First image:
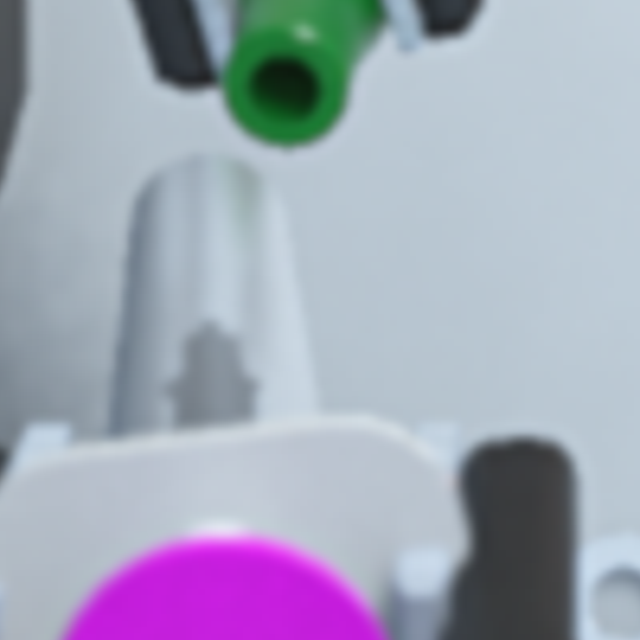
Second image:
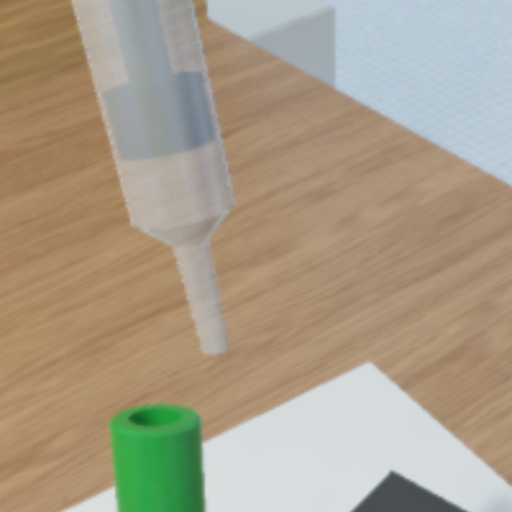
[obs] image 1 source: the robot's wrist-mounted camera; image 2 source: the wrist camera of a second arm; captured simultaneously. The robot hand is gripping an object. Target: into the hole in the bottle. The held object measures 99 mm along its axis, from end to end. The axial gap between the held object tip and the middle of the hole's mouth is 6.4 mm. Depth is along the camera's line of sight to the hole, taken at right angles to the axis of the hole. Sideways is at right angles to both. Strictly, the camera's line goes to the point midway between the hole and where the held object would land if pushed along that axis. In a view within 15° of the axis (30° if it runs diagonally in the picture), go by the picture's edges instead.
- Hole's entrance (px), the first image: x=284, y=89
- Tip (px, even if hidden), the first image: x=206, y=186
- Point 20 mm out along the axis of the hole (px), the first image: x=254, y=177
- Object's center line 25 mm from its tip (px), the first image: x=209, y=261
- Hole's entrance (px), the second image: x=155, y=417
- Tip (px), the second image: x=216, y=349
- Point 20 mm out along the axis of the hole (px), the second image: x=142, y=228
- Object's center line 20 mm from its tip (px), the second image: x=171, y=164
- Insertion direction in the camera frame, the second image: [0.01, 0.91, 0.41]
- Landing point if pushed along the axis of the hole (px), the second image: x=218, y=404
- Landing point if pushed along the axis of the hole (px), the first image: x=217, y=158
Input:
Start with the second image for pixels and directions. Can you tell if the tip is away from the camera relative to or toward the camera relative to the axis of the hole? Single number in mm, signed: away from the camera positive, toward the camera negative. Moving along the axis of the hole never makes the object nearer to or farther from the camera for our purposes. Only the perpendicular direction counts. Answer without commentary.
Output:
3
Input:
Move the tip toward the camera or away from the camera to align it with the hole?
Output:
Toward
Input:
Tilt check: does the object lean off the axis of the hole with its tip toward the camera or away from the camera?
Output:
Away
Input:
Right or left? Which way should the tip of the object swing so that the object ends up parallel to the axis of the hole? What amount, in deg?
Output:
11° left
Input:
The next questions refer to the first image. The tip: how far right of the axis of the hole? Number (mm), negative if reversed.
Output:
-3
